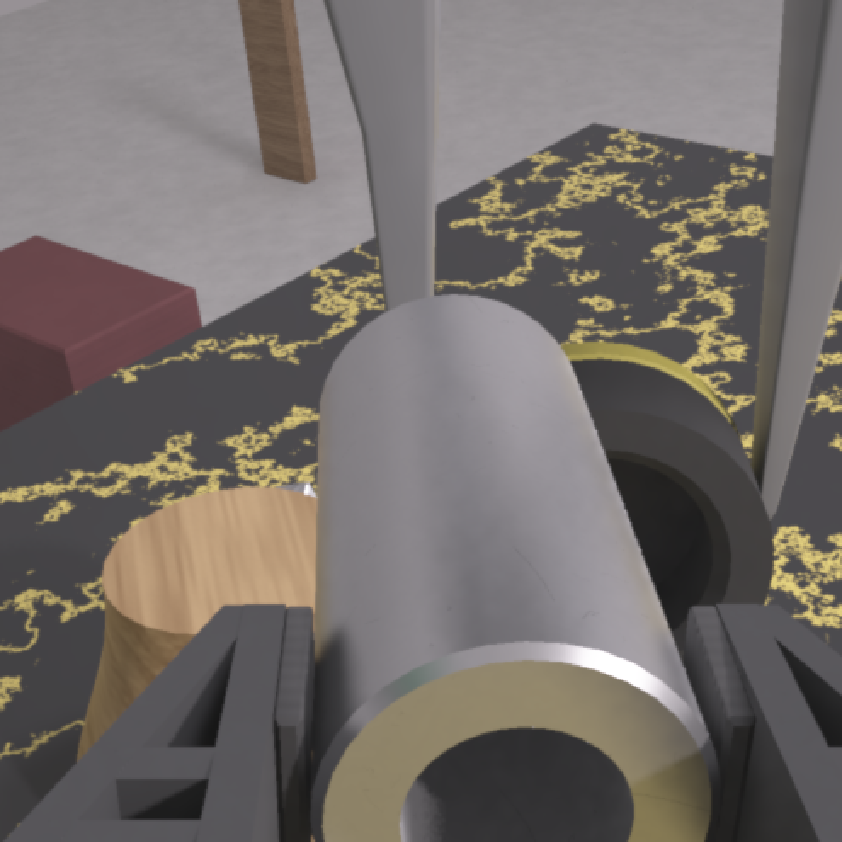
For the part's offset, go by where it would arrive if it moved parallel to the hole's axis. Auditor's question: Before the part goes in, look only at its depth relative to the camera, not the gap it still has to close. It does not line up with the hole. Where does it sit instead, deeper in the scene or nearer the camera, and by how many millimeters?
Nearer the camera, 27.5 mm
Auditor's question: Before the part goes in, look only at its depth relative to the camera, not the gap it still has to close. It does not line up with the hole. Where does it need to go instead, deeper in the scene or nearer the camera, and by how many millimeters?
Deeper in the scene, 27.5 mm
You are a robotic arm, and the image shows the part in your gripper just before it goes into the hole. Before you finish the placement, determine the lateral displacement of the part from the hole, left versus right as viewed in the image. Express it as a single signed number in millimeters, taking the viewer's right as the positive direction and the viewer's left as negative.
-16.4 mm
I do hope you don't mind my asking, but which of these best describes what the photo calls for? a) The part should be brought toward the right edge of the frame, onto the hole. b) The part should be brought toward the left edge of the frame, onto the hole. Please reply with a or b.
a
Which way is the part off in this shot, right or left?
It's off to the left.
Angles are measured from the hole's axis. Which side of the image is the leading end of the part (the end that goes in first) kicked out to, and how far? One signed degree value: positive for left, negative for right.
5°
